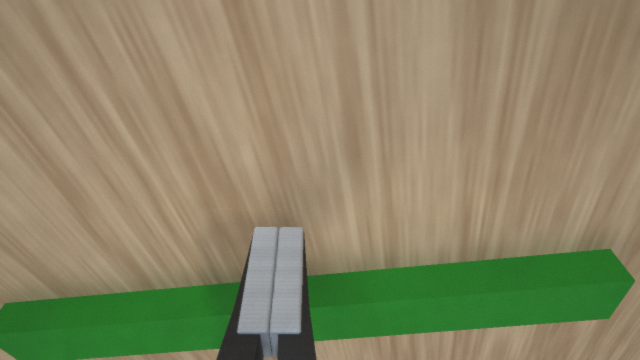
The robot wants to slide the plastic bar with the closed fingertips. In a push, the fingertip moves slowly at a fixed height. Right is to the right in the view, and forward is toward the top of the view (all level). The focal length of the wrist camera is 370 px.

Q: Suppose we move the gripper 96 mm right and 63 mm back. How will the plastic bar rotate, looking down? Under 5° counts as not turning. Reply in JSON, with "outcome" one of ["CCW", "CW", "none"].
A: {"outcome": "CW"}

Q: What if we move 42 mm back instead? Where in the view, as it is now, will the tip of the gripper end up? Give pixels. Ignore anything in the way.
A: [287, 310]

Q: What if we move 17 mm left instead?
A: [228, 242]

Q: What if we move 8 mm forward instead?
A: [278, 224]

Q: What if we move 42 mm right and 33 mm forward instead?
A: [425, 159]

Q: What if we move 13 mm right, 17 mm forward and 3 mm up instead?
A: [317, 212]
